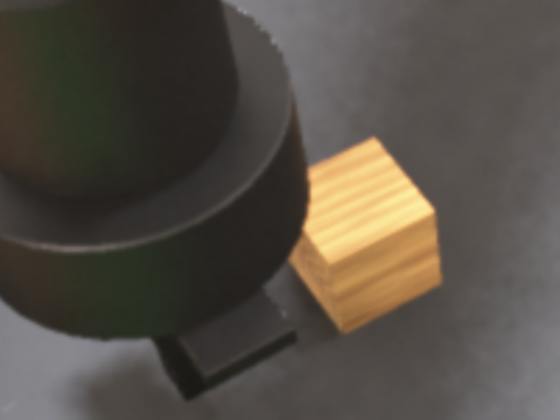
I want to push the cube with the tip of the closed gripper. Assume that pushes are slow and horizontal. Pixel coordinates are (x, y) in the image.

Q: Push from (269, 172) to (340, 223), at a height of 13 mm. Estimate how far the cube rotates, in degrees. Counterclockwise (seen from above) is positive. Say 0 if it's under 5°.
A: 0
